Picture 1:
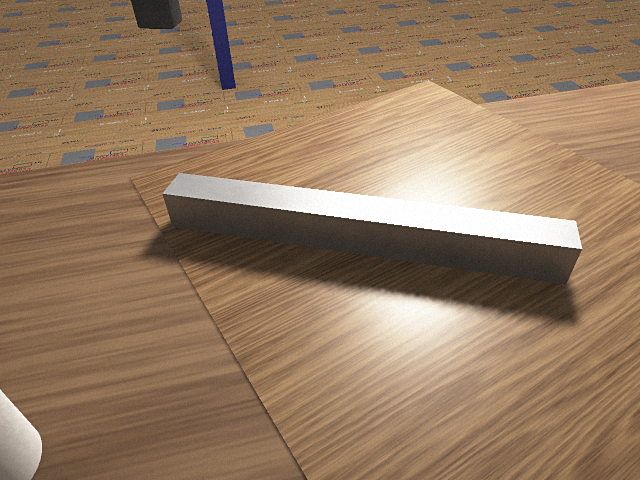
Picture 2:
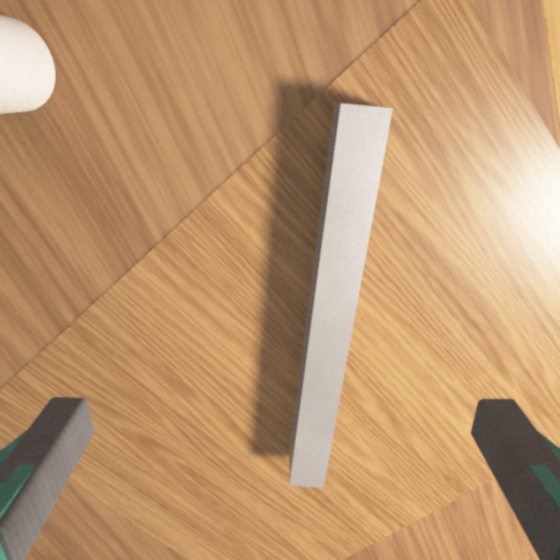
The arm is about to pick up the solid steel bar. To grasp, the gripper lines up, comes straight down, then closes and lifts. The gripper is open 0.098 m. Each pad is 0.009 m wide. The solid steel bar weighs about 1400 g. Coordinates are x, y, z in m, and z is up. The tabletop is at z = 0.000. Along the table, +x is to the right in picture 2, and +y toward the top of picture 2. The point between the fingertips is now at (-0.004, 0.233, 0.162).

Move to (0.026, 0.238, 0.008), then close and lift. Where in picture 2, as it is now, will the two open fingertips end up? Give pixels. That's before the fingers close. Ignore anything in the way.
(250, 222) and (418, 222)

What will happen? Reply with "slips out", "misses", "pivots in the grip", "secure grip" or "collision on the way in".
pivots in the grip

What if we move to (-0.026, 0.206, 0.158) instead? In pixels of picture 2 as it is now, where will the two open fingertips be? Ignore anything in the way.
(39, 478) and (375, 479)
